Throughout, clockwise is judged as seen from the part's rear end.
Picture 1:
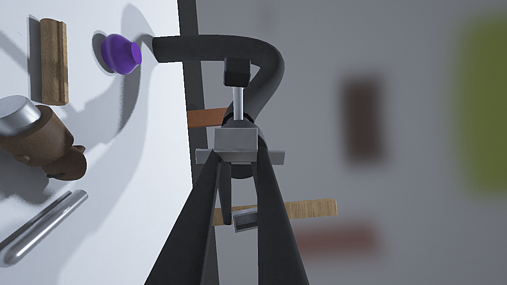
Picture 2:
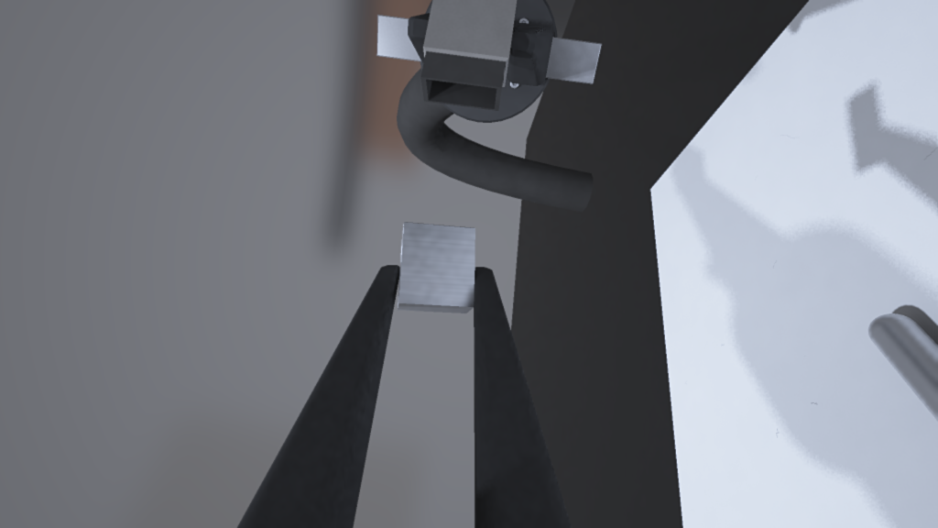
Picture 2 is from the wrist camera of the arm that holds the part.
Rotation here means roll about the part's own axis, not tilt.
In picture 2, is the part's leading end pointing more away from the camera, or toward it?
away
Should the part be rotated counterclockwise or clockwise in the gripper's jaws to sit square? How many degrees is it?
10° counterclockwise
